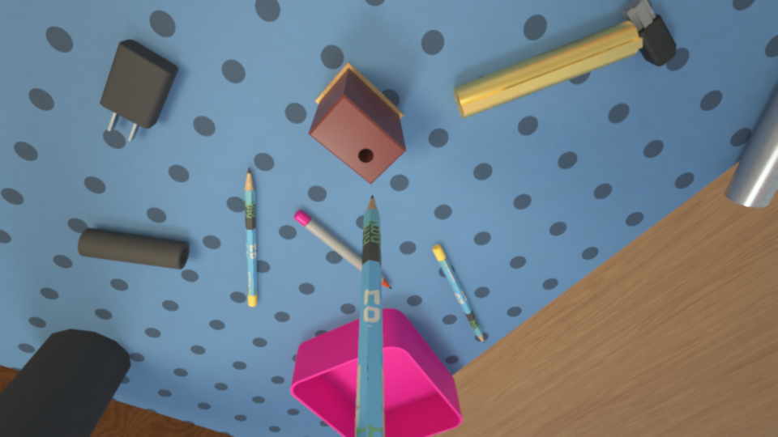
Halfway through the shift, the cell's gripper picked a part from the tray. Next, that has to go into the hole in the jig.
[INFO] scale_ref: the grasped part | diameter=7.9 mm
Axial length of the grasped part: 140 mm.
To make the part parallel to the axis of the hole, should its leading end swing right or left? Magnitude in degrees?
1° left
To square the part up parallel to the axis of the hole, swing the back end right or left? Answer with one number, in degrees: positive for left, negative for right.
-1
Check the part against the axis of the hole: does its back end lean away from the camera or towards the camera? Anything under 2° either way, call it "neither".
neither
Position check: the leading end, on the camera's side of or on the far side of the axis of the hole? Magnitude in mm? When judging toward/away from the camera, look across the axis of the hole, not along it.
7.8 mm to the far side
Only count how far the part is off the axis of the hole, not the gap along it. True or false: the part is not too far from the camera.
False
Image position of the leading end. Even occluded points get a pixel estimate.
(372, 195)
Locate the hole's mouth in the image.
(365, 155)
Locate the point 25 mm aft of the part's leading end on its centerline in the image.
(372, 224)
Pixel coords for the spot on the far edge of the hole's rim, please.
(365, 162)
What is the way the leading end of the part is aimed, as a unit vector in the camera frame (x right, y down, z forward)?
[-0.03, -0.57, 0.82]
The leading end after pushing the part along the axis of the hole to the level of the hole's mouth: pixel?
(372, 168)
